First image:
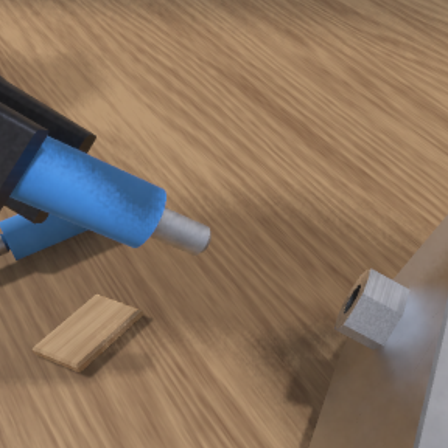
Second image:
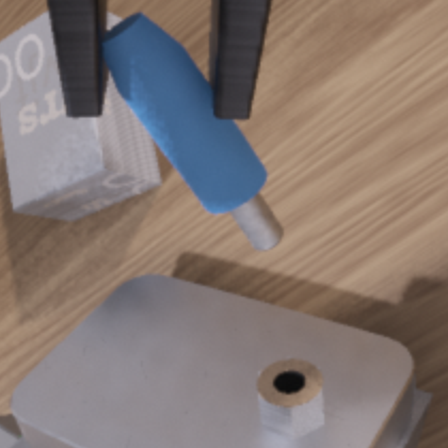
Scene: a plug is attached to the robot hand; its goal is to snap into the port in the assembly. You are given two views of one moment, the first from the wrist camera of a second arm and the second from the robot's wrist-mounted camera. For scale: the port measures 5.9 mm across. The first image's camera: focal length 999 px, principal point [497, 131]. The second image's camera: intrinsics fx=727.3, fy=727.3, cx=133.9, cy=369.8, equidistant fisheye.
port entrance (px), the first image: [352, 298]
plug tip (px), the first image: [204, 242]
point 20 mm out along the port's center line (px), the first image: [253, 245]
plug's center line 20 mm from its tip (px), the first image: [98, 196]
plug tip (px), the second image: [271, 241]
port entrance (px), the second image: [289, 382]
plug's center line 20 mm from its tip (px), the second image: [203, 142]
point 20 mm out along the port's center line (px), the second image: [279, 292]
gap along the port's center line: 27 mm
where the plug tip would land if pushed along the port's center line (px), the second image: [287, 368]
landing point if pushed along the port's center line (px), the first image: [342, 316]
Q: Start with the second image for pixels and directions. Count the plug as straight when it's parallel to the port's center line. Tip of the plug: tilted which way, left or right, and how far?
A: 22° to the right
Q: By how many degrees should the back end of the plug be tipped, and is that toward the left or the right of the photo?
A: 22°, toward the right.
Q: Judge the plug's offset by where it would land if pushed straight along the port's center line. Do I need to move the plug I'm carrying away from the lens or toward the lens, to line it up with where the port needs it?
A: I need to move it toward the lens.
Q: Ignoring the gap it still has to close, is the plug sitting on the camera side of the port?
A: No
